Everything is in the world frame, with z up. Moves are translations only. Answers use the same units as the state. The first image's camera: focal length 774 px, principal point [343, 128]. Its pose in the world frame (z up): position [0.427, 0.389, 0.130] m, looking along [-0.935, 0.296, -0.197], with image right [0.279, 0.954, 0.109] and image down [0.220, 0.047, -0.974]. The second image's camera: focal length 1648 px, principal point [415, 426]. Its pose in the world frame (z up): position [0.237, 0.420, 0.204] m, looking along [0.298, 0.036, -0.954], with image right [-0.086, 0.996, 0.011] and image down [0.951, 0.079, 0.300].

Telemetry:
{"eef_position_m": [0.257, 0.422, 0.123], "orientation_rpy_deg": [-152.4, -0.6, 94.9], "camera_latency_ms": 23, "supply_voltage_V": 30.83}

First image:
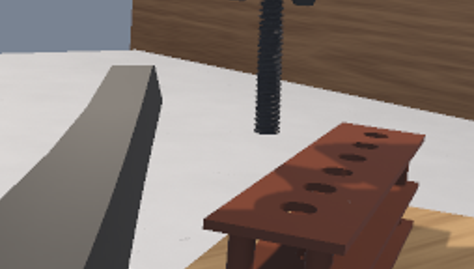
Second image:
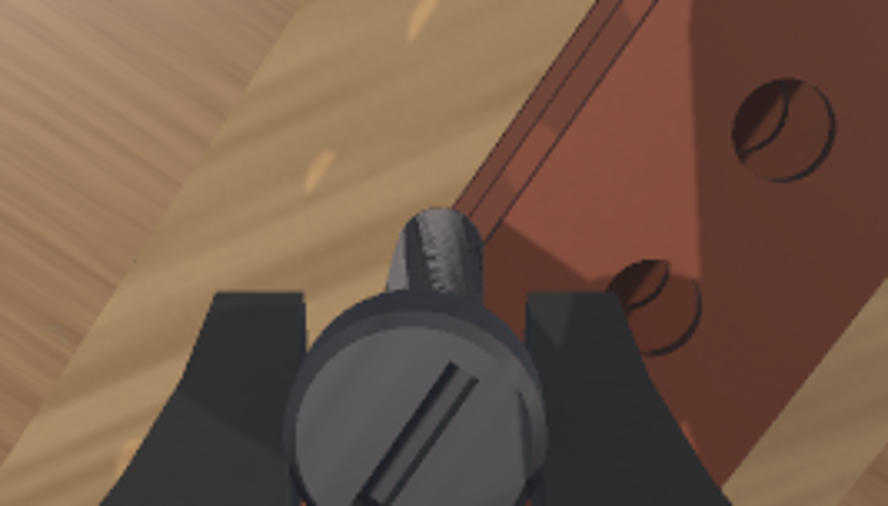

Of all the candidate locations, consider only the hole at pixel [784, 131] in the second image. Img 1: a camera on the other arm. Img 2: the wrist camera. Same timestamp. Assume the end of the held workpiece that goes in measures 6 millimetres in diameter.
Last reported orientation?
[-152.4, -0.6, 94.9]
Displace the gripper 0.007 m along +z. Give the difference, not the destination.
[0.000, 0.000, 0.007]
